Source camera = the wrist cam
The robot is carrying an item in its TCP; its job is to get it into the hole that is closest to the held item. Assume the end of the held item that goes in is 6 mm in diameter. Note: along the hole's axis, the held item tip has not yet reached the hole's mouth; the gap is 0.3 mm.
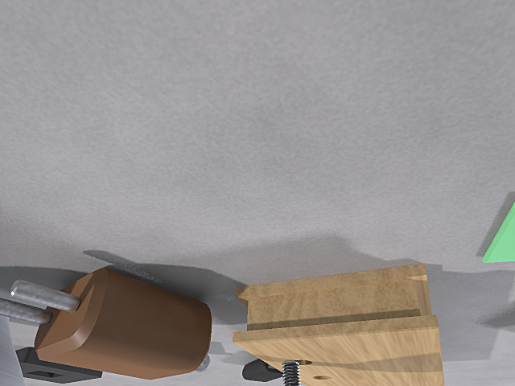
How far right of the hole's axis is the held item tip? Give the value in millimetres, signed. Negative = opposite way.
-3.6

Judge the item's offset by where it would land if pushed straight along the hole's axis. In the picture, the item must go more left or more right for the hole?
More right

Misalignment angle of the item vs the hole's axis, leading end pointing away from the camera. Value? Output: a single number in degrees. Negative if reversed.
-1
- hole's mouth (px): (301,362)
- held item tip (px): (290,362)
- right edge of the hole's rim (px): (312,362)
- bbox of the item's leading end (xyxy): [281, 360, 299, 364]
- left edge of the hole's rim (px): (290,362)
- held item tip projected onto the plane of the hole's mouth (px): (290,361)
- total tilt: 2°
